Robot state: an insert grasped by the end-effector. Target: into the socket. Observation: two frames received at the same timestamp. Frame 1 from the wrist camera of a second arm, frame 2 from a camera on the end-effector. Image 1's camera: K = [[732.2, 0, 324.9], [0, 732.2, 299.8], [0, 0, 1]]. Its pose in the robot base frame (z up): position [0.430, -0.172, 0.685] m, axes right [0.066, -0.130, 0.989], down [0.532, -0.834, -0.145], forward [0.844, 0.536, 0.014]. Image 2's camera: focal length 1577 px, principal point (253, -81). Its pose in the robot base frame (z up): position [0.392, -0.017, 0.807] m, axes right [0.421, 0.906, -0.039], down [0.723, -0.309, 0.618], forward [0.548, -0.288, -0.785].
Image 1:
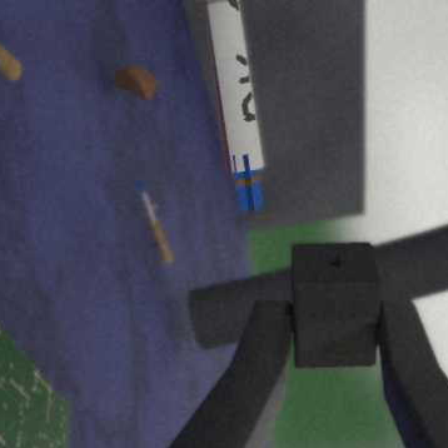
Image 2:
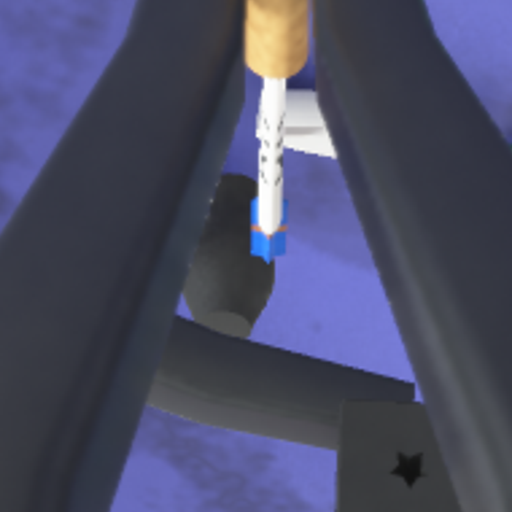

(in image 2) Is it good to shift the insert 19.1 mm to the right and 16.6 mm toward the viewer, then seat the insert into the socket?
No. Swing the insert's back end 5° toward the viewer, pivoting on its tip. Turn it 4° clockwise, as seen from its back end. Then make that move, and push it straight in.
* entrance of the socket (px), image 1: (334, 261)
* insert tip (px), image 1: (250, 207)
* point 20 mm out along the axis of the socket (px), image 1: (335, 176)
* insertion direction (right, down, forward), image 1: [-0.01, 0.84, 0.54]
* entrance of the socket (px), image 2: (409, 468)
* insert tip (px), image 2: (268, 250)
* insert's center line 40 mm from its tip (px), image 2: (276, 22)
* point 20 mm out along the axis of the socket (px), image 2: (418, 390)
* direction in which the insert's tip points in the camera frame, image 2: [-0.02, 0.76, 0.65]
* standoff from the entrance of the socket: 22.6 mm
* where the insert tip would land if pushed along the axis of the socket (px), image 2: (269, 342)
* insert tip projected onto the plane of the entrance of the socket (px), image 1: (256, 311)
